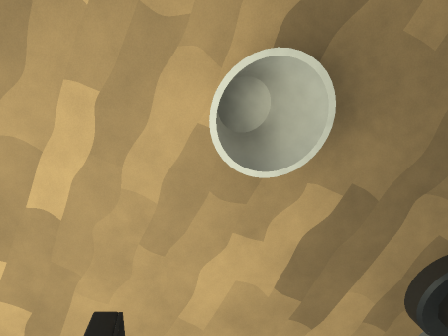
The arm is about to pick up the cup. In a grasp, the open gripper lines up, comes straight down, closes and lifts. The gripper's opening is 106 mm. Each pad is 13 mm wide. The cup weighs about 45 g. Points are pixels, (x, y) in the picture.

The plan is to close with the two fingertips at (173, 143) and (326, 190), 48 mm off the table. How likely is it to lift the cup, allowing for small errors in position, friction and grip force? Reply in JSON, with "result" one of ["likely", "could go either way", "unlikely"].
{"result": "unlikely"}
